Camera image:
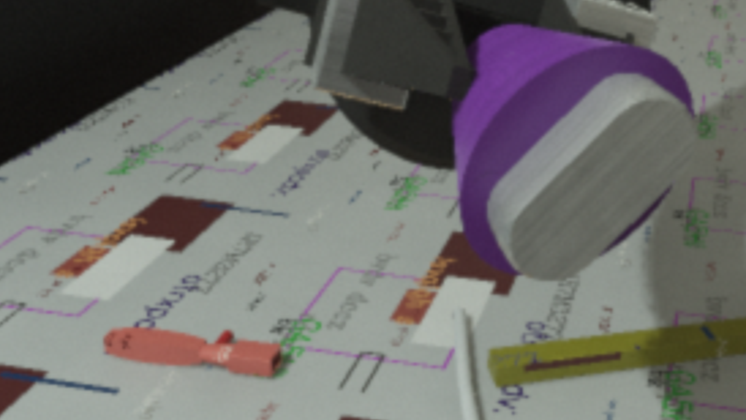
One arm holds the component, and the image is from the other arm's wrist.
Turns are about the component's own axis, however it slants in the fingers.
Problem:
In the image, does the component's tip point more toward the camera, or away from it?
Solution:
Toward
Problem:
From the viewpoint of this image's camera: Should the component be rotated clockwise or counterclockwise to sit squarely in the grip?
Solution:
Counterclockwise
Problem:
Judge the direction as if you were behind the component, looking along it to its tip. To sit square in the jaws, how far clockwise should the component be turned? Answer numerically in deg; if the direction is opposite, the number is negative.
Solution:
30
